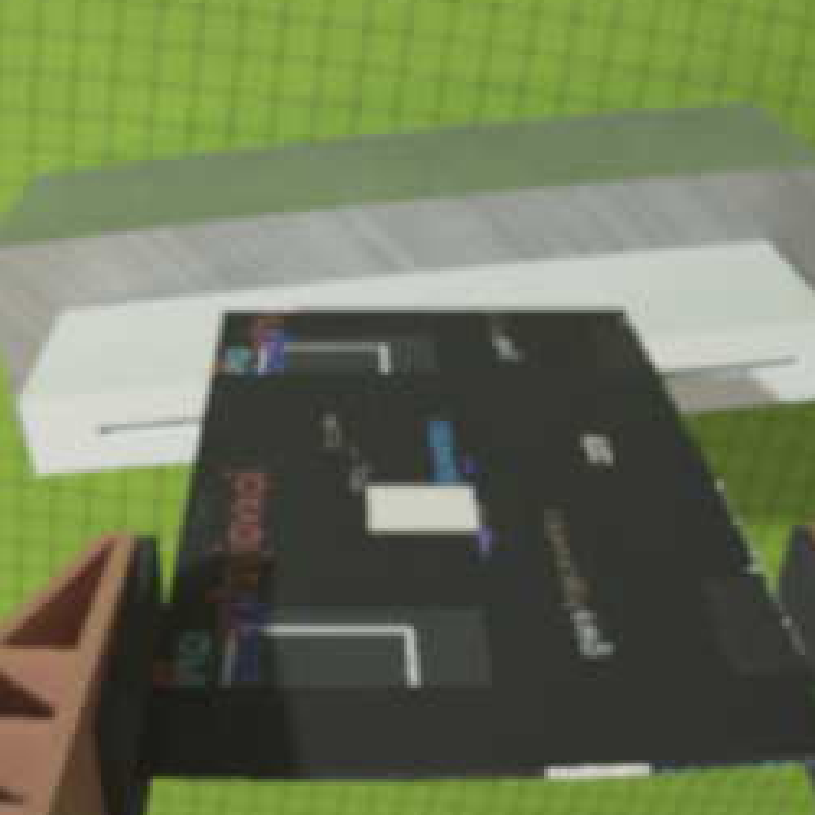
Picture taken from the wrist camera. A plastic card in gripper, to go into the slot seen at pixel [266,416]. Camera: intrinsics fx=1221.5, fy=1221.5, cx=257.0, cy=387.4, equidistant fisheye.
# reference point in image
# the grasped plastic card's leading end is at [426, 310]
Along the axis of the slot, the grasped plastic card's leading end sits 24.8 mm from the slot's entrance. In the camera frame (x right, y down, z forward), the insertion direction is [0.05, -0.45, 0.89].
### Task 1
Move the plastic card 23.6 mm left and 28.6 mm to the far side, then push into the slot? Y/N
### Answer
No. Turn the plastic card 6° counterclockwise, as seen from its tail end. Then make that move, and push it straight in.
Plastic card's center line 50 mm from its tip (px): [463, 513]
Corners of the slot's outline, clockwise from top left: [108, 428], [426, 397], [427, 404], [110, 435]
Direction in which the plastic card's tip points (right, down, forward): [0.05, -0.45, 0.89]
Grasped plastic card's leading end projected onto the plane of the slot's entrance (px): [413, 247]
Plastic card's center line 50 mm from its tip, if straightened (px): [463, 513]
